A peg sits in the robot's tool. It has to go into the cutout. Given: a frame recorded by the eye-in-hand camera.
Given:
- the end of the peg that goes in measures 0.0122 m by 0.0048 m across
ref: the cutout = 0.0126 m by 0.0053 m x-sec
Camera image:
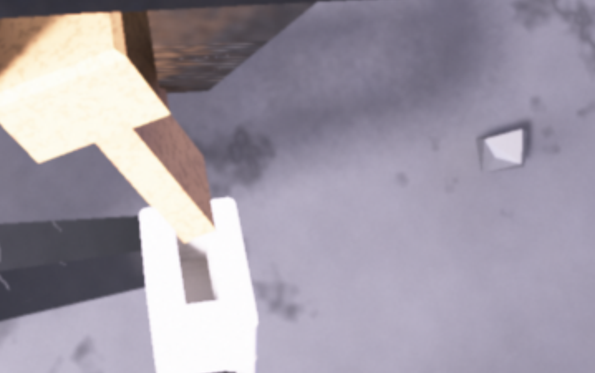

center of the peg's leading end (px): (194, 199)
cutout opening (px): (196, 265)
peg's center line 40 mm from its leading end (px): (63, 40)
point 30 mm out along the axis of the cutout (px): (192, 148)
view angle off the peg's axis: 36 degrees
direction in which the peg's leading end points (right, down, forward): [0.40, 0.61, 0.68]
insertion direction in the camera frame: [0.04, 0.72, 0.70]
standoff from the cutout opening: 22.3 mm
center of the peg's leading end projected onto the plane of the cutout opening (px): (197, 283)
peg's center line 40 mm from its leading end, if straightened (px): (187, 3)
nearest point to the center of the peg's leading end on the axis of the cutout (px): (193, 181)
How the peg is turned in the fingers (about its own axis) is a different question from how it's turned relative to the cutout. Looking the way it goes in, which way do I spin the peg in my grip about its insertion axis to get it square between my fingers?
Clockwise
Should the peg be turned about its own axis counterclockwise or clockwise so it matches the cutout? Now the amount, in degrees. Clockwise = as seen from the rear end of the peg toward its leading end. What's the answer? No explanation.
0 degrees
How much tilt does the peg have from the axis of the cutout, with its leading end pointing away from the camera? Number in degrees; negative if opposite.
4
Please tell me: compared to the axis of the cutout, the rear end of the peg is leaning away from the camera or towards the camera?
towards
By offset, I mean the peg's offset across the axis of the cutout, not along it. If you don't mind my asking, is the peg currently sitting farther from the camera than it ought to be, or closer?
closer
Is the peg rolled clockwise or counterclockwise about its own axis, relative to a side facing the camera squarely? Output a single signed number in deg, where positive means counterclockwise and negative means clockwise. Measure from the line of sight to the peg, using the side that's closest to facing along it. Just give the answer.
-25
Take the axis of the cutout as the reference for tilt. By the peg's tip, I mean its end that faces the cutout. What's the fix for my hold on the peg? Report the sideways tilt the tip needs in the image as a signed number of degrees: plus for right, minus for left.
-22°
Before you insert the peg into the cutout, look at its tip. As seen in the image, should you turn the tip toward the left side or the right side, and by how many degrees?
The left side, 22 degrees
